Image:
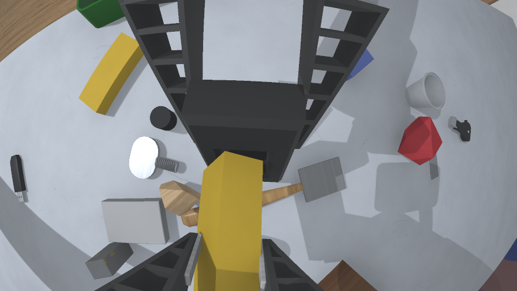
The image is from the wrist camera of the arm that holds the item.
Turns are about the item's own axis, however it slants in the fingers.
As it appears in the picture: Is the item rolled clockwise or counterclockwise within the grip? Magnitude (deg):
25.5° clockwise
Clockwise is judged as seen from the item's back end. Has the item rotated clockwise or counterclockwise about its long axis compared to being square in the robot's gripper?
clockwise
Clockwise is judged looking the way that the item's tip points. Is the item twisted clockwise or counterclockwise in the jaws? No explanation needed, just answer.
clockwise
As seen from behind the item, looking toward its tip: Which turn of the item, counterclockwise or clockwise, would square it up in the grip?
counterclockwise
